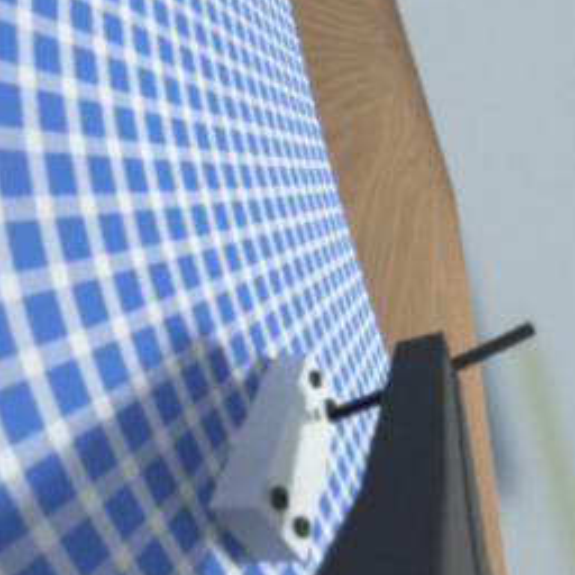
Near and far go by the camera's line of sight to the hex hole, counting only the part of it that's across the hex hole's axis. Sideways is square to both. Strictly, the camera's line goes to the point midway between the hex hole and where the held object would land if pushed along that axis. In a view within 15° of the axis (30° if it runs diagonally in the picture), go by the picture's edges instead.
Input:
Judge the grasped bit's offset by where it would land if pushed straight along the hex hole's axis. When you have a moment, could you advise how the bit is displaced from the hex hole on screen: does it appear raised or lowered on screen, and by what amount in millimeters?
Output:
Lowered, 1.1 mm
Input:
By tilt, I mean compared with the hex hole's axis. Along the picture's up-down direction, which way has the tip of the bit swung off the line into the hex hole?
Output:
Downward
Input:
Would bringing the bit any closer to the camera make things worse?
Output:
Yes
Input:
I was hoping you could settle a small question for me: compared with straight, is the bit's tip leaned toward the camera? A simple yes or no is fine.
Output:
Yes
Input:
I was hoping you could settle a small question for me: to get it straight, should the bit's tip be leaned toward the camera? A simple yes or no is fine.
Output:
No
